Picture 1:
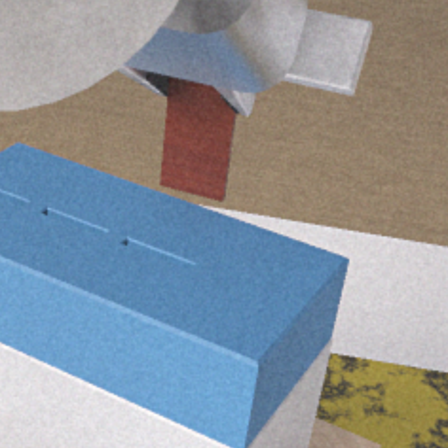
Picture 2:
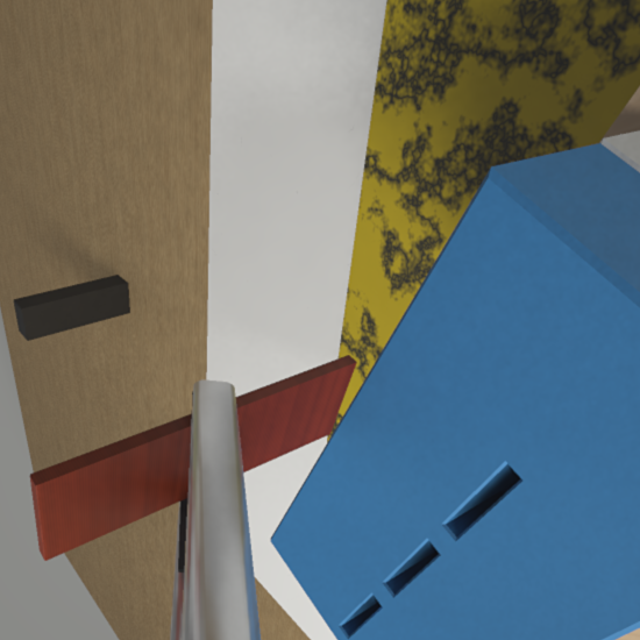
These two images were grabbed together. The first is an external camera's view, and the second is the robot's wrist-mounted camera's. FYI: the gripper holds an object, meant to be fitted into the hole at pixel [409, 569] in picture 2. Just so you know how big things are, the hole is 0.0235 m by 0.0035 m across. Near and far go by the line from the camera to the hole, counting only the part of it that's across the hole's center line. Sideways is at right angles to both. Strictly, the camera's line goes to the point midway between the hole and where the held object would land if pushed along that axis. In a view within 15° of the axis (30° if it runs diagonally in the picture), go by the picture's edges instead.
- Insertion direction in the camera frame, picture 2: [0.82, -0.33, 0.48]
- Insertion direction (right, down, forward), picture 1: [-0.08, 0.82, 0.57]
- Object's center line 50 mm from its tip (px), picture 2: (142, 477)
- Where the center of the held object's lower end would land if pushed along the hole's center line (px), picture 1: (191, 198)
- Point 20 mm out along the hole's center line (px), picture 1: (75, 165)
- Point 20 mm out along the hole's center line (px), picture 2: (345, 609)
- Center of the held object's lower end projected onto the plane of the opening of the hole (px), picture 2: (348, 392)
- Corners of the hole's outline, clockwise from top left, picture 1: (40, 212), (47, 207), (107, 230), (101, 235)
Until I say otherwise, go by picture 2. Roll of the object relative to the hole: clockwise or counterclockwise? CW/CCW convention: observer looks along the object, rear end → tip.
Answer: Counterclockwise
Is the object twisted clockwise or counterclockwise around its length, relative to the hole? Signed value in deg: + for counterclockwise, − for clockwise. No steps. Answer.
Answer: 8
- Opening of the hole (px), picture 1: (73, 221)
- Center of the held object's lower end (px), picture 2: (339, 396)
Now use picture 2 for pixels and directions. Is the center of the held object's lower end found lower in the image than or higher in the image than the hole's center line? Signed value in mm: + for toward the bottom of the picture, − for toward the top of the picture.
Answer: -41.5
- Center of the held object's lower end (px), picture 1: (192, 192)
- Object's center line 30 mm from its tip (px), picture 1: (201, 109)
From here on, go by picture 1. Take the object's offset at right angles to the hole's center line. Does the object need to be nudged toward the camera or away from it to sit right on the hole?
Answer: Toward it
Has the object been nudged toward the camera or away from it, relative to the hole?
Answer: Away from it
